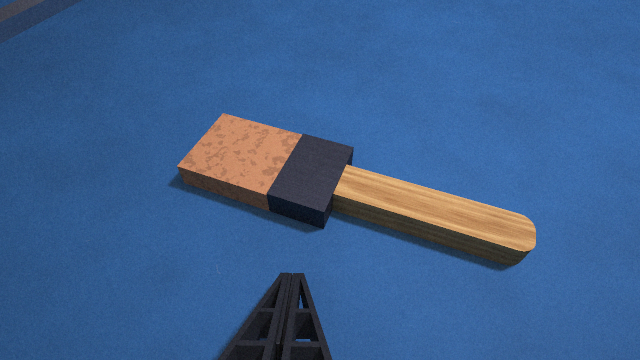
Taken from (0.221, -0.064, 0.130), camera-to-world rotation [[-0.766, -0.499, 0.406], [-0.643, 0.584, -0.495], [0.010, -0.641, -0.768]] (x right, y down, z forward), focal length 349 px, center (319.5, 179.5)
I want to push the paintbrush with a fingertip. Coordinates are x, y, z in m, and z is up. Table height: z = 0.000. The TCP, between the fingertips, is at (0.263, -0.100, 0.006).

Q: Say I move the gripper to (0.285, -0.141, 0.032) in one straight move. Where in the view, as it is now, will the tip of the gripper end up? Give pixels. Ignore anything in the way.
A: (319, 143)

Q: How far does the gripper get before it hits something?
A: All the way
